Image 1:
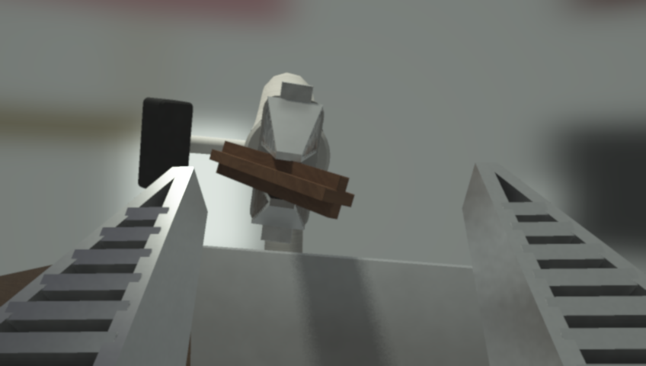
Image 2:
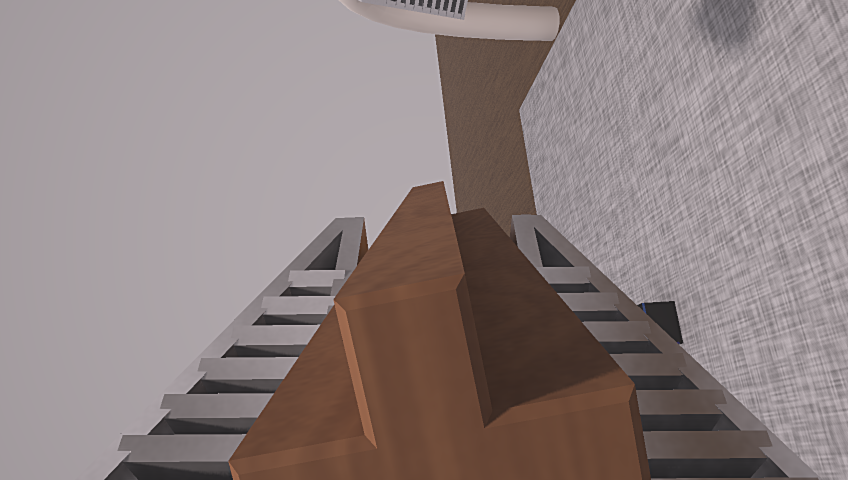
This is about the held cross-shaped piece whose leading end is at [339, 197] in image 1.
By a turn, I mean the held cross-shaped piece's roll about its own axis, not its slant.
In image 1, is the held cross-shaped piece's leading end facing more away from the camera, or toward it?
Toward

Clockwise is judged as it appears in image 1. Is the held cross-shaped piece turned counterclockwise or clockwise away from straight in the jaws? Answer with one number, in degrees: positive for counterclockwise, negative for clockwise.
-11

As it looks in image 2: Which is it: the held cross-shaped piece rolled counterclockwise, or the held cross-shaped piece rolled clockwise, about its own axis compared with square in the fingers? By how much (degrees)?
11° counterclockwise

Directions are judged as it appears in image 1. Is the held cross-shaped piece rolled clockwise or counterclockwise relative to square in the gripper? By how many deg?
11° clockwise

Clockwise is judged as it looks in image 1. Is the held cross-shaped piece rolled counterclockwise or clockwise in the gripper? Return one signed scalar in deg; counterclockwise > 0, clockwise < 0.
-11
